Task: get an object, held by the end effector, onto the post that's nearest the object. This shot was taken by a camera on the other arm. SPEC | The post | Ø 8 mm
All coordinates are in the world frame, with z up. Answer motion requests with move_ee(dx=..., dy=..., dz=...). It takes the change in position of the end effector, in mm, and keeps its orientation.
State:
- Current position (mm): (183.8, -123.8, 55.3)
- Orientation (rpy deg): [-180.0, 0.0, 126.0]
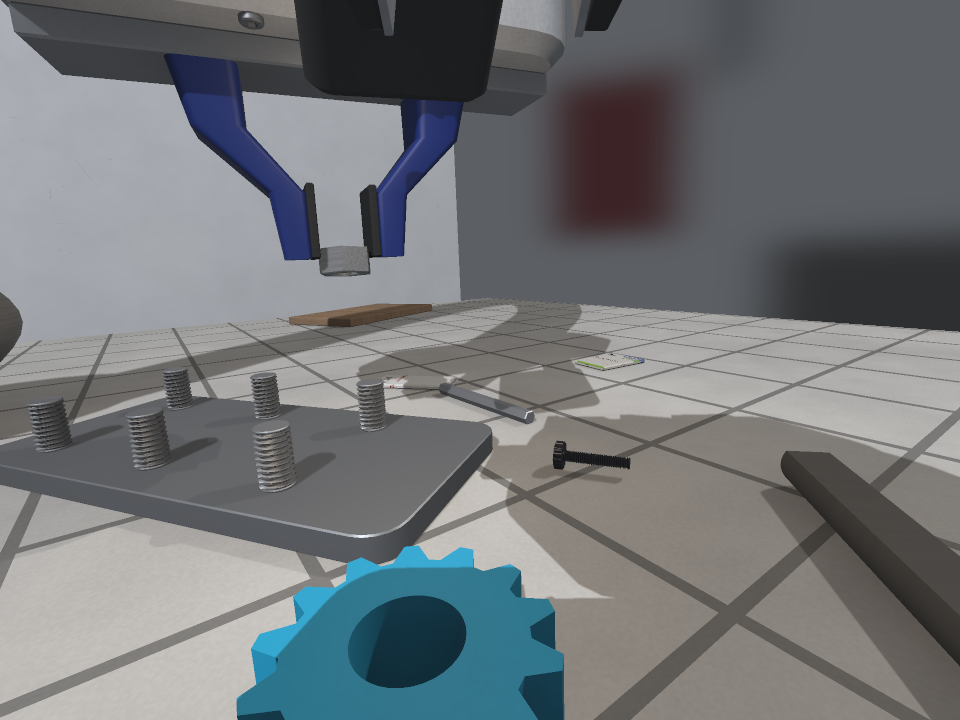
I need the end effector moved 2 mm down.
move_ee(dx=0.0, dy=0.0, dz=-2.0)

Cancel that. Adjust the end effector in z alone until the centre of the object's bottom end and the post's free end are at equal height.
move_ee(dx=0.0, dy=0.0, dz=-30.9)
